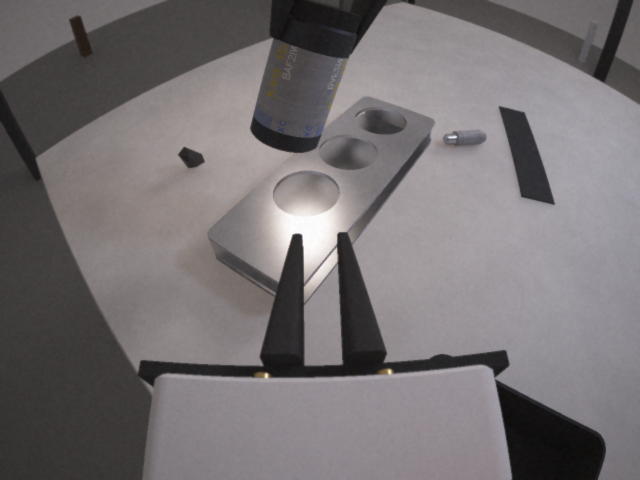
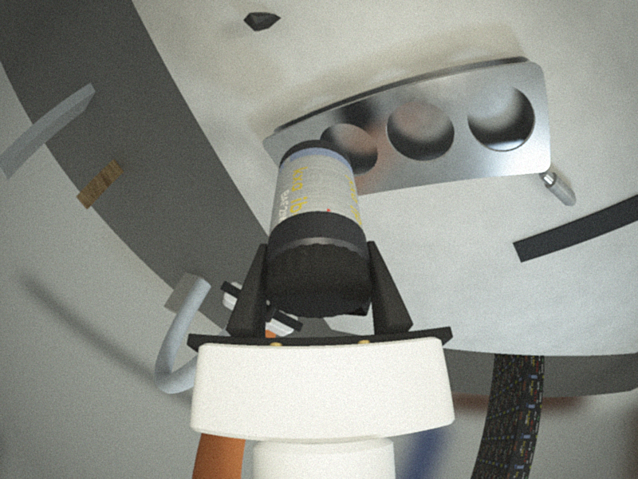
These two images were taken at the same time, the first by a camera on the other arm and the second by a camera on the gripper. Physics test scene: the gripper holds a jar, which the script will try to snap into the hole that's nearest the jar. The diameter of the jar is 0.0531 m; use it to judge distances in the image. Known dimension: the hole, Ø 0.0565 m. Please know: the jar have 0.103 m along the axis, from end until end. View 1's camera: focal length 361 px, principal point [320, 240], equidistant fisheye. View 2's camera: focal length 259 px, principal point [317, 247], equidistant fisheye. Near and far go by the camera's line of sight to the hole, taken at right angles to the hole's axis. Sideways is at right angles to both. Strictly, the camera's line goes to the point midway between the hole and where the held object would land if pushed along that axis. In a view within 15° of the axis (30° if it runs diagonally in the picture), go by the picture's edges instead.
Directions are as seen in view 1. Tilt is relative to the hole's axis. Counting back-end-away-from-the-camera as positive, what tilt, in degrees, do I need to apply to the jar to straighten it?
-10 degrees
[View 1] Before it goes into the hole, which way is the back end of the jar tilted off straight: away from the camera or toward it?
The back end is tilted 10° away from the camera.
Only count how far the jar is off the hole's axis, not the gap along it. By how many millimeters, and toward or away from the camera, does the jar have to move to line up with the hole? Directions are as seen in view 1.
8.1 mm toward the camera.
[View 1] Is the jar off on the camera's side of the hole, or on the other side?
the other side
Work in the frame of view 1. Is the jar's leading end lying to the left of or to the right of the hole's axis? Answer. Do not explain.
Left
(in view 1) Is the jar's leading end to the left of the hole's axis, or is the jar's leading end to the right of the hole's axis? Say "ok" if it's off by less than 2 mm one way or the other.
Left
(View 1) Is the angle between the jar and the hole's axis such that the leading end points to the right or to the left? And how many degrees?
20 degrees left
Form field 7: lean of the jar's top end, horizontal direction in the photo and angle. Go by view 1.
Right, 20°
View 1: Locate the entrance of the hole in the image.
[306, 192]
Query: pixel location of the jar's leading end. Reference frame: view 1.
[283, 136]
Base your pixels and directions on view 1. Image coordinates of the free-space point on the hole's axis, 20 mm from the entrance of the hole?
[305, 174]
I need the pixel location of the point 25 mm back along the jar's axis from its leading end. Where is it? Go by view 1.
[292, 107]
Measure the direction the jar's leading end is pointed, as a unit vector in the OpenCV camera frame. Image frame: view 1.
[-0.30, 0.74, 0.61]
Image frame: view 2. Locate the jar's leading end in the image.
[315, 170]
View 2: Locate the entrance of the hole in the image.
[347, 151]
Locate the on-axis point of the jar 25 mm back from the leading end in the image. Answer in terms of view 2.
[315, 190]
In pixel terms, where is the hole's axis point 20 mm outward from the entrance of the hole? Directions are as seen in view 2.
[340, 163]
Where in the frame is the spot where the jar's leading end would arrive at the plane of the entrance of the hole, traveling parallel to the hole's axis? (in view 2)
[336, 137]
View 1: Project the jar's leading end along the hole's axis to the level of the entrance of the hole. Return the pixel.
[289, 187]
